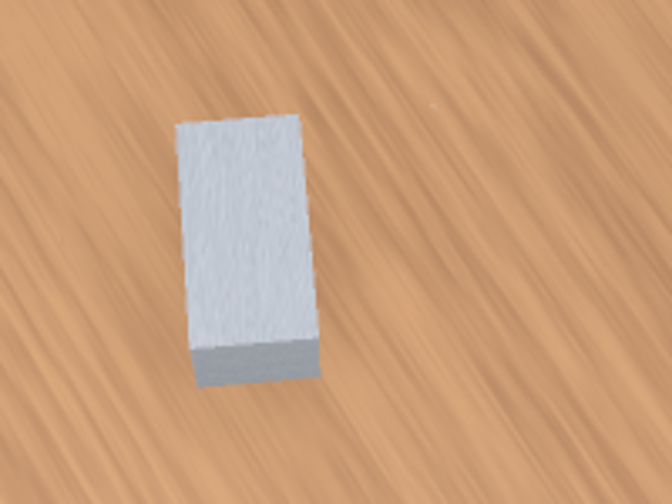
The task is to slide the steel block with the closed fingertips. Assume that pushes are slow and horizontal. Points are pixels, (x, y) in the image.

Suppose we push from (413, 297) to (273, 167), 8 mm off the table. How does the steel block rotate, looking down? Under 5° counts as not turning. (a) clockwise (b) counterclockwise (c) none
b
